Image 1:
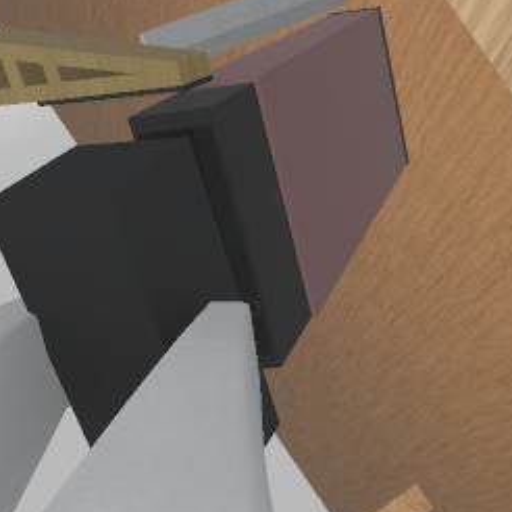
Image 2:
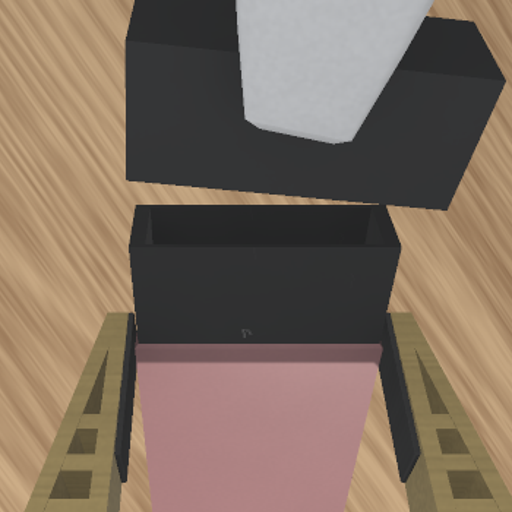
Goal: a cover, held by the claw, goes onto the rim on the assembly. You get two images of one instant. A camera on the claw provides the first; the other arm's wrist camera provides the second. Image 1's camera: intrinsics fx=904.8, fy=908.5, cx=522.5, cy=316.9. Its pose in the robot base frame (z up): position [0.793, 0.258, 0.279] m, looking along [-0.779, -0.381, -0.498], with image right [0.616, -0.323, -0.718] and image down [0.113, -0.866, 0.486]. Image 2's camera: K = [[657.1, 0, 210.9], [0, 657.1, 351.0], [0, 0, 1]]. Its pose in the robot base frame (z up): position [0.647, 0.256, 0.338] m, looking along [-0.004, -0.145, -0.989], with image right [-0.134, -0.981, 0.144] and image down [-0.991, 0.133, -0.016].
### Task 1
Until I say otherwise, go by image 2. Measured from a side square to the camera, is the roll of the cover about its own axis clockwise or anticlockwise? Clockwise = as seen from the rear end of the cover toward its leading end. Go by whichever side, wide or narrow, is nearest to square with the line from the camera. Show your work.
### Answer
Across its leading end, its midline runs from (131, 148) to (435, 178)
Square to the camera, that would run from (136, 134) to (438, 193)
So it's rolled about 10° anticlockwise
Answer: Anticlockwise

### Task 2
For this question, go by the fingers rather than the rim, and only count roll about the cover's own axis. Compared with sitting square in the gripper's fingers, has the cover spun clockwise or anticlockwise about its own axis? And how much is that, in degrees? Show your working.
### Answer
Across its leading end, its midline runs from (131, 148) to (435, 178)
Square in the fingers, that would run from (136, 134) to (438, 193)
So it's rolled about 10° anticlockwise
Answer: 10° anticlockwise

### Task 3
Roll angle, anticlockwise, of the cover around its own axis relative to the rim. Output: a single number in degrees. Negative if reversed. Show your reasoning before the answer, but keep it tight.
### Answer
Across its leading end, its midline runs from (131, 148) to (435, 178)
Matched to the rim, that would run from (131, 150) to (434, 176)
So it's rolled about 1° clockwise
Answer: -1

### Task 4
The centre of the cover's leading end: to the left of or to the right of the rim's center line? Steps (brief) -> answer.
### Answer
Leading end at (285, 163), rim at (262, 225)
Gap along the axis ≈ 9.9 mm
Pushed straight on, it lands at (280, 225)
Its miss has a component of 17.5 px to the right
Scale that way ≈ 6.72 px/mm
Offset = 17.5 / 6.72 = 2.6 mm
Answer: Right

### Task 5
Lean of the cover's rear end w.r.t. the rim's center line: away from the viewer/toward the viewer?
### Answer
Toward

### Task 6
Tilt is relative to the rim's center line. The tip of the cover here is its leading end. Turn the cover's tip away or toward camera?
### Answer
toward

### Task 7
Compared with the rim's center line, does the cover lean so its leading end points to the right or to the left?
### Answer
Left

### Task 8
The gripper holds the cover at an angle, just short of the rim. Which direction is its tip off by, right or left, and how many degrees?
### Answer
Left, 6 degrees
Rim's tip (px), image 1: (208, 249)
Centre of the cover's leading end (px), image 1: (186, 293)
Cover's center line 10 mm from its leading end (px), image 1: (149, 333)
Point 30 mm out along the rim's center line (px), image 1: (114, 342)
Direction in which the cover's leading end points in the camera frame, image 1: [0.15, -0.51, 0.85]
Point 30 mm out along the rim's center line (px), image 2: (276, 5)
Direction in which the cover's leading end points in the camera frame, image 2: [-0.10, 0.64, 0.76]
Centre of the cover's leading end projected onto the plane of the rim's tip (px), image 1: (212, 266)
